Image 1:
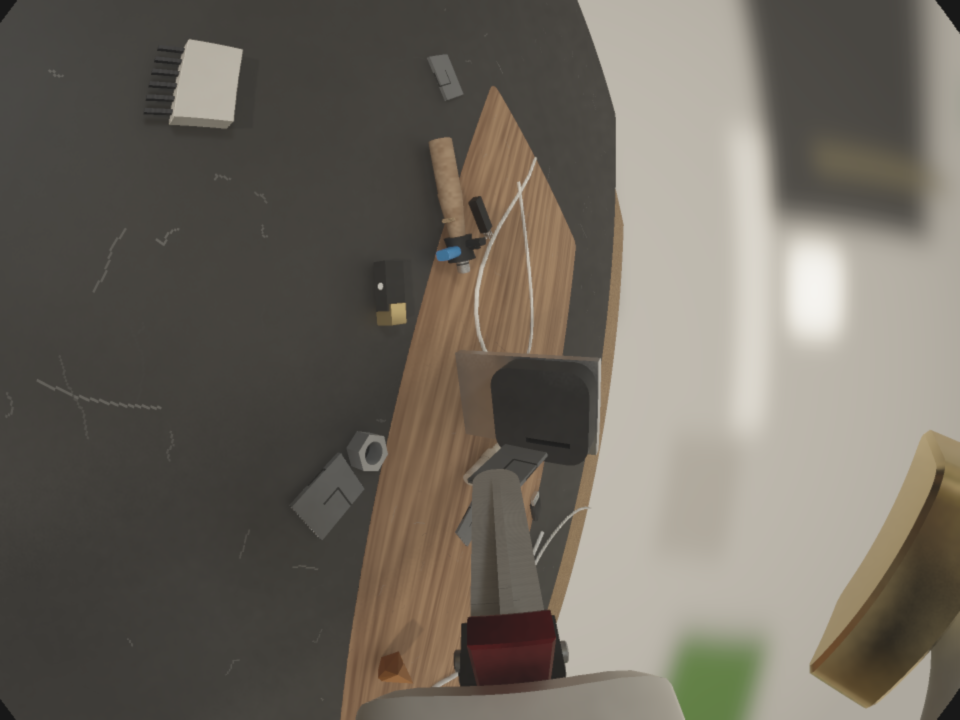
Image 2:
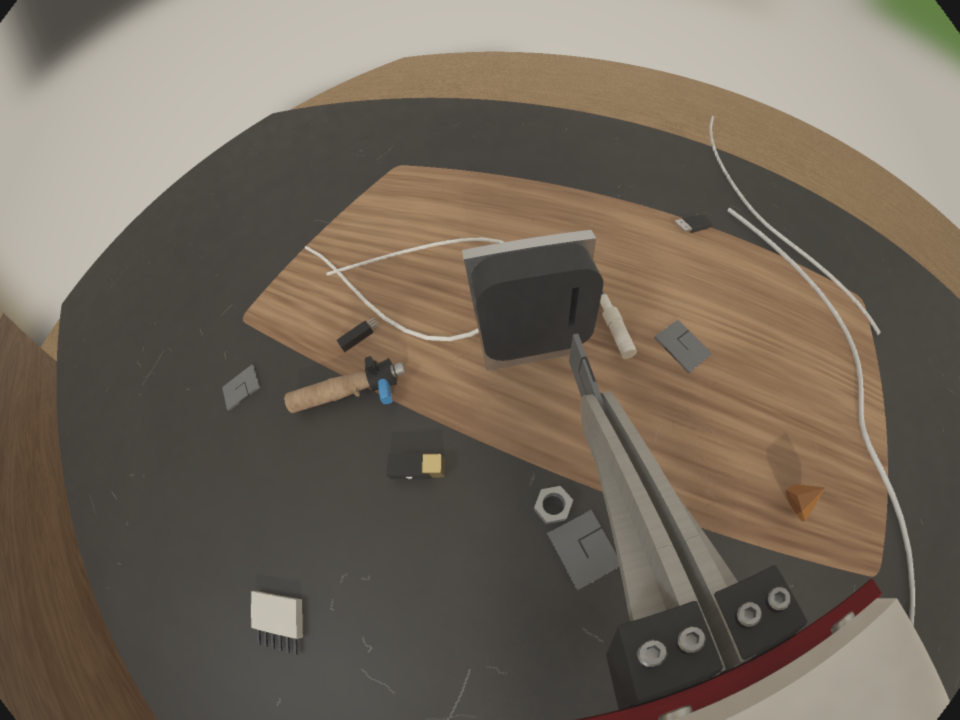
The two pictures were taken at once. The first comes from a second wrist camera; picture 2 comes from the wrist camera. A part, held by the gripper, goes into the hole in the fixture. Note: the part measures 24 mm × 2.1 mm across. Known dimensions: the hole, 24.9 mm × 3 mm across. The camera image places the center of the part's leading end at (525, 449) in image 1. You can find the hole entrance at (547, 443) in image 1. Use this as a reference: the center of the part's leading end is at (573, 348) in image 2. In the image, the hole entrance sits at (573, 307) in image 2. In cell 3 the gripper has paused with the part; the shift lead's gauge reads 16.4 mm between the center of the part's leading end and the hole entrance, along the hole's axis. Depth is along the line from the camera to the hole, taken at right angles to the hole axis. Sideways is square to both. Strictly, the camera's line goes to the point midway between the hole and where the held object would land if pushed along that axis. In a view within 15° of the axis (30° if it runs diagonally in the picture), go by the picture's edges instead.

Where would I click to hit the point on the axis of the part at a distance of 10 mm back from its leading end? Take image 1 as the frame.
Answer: (515, 460)

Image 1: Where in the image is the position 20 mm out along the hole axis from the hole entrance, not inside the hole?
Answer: (533, 463)

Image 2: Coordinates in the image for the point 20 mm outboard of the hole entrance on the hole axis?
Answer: (588, 345)

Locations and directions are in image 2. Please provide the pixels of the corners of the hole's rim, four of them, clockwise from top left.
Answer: (572, 288), (579, 287), (574, 325), (568, 326)

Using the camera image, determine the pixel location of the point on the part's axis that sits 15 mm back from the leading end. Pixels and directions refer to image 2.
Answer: (584, 380)

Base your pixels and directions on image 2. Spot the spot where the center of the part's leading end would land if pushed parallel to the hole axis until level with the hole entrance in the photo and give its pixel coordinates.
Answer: (562, 317)

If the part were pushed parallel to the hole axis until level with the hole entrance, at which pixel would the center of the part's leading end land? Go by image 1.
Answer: (537, 434)

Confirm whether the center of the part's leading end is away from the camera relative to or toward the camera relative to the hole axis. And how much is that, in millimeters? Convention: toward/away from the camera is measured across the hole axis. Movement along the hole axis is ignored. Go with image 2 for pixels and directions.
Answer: 3.6 mm away

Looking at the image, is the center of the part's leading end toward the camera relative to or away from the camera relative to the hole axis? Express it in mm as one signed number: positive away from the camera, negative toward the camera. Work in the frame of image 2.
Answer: 3.6

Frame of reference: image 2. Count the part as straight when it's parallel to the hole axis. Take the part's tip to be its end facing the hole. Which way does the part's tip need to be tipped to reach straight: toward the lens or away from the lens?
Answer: Away from the lens, by 7.8°.

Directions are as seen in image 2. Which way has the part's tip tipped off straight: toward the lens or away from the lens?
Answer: Toward the lens, by 7.8°.

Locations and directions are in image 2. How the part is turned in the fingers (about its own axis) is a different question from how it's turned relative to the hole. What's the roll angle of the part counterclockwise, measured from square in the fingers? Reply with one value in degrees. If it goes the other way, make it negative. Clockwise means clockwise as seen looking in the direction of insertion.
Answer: 2.8

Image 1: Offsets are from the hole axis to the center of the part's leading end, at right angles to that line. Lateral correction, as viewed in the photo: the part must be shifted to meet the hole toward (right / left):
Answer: Right
